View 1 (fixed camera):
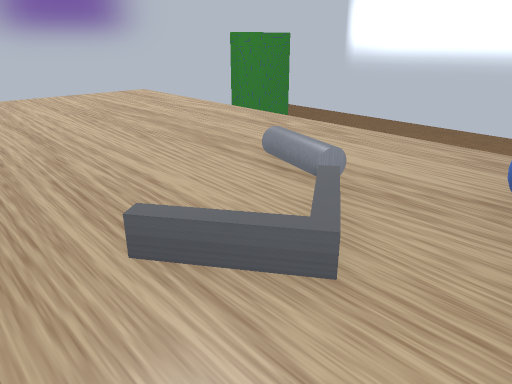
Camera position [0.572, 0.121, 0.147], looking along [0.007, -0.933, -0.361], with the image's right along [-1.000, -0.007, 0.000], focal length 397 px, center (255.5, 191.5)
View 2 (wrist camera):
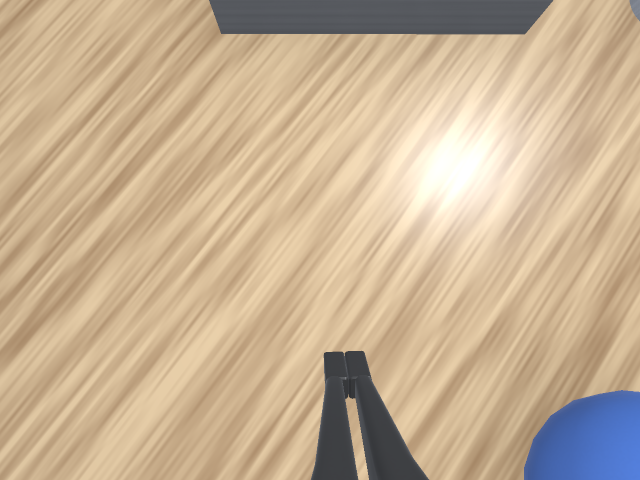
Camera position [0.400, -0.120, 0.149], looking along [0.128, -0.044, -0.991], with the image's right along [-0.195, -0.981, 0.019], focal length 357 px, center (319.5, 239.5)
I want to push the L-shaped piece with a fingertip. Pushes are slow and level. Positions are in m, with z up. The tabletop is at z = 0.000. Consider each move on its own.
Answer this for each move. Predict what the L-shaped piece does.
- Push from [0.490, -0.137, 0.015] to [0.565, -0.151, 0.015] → It slides along with almost no turn.
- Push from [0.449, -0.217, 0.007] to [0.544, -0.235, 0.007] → It slides, and turns counterclockwise by about 25° (seen from above).
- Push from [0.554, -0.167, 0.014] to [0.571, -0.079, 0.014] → It slides along with almost no turn.
